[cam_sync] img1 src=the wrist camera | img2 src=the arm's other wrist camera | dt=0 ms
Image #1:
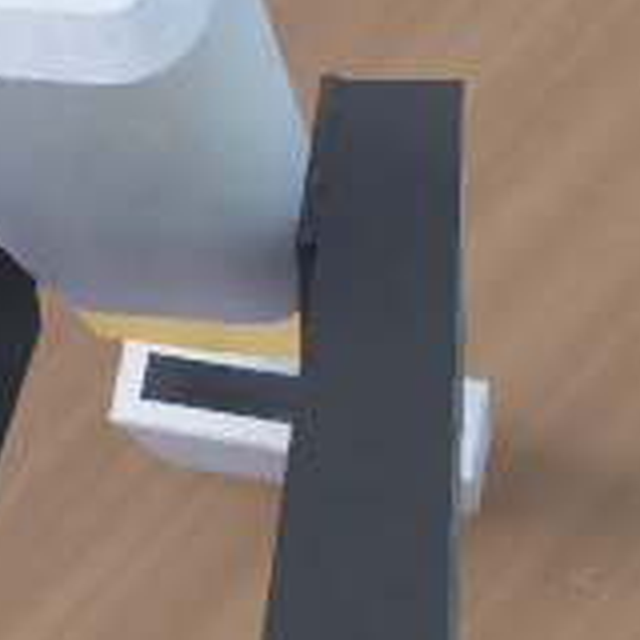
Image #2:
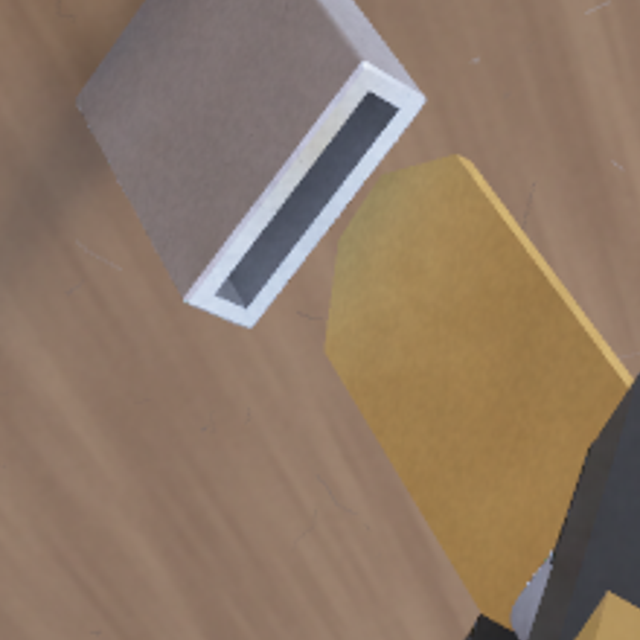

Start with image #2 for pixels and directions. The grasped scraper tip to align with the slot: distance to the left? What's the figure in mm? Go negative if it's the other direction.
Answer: 4.2

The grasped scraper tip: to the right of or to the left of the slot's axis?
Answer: right

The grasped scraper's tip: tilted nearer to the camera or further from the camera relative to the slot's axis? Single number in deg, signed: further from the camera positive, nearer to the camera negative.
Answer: 0.0

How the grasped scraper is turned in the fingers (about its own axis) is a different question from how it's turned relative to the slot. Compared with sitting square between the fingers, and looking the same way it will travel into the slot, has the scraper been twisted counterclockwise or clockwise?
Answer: clockwise

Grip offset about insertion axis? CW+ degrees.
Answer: +4.5°

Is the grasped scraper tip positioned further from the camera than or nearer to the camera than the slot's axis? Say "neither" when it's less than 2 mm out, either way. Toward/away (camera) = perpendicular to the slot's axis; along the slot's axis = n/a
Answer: neither

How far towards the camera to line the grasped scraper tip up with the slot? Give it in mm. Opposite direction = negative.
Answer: 1.3

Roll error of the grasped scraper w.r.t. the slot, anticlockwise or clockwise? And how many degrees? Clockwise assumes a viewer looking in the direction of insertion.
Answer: anticlockwise, 4.9 degrees

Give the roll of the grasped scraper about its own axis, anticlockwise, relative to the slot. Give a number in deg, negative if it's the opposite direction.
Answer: 4.9
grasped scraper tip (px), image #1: [262, 351]
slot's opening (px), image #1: [299, 401]
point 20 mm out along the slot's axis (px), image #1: [277, 367]
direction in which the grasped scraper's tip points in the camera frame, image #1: [0.00, 0.21, 0.98]
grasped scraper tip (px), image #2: [363, 208]
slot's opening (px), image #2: [306, 202]
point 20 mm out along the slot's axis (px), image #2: [386, 328]
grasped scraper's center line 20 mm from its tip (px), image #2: [447, 335]
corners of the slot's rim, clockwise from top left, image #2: [368, 90], [400, 108], [246, 309], [213, 295]
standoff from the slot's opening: 3.3 mm
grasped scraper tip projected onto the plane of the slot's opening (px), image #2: [350, 189]
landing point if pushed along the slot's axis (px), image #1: [266, 357]

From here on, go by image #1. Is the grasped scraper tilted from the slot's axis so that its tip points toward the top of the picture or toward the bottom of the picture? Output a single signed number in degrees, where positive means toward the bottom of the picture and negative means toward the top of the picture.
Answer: 0.0
